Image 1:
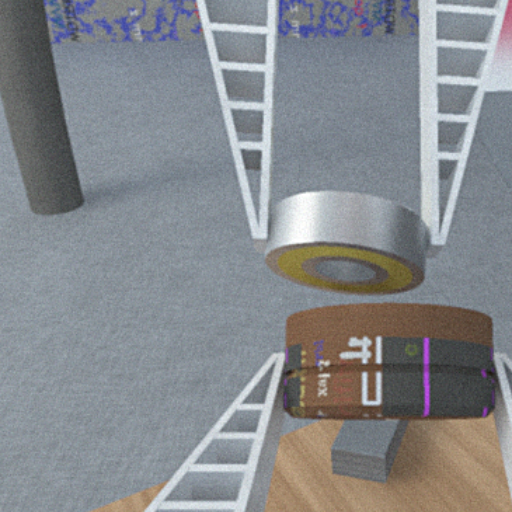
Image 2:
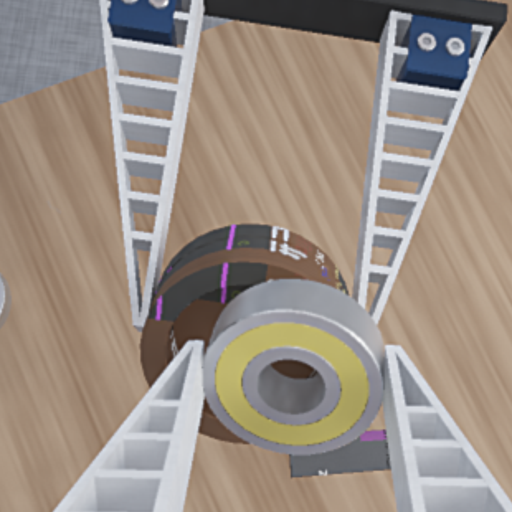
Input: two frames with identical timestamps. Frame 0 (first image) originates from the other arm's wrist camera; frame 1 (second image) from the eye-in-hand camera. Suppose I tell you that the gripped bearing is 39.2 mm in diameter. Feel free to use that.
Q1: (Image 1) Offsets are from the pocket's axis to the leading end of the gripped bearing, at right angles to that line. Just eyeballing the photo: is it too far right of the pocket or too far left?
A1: It's too far left.
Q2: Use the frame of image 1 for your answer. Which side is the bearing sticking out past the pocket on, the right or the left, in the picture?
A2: left
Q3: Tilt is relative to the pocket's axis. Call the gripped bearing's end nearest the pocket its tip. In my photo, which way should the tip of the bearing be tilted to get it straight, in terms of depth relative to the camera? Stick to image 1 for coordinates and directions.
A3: Away from the camera
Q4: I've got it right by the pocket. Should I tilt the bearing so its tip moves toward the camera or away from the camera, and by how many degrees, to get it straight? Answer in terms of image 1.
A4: Tip away from the camera, 5°
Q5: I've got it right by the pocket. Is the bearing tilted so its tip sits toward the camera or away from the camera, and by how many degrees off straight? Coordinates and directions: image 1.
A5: Tip toward the camera, 5°
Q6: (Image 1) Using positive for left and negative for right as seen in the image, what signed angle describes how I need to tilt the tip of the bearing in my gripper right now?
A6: -5°
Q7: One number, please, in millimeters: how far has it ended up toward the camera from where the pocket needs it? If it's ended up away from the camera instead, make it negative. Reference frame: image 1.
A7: +10.0 mm
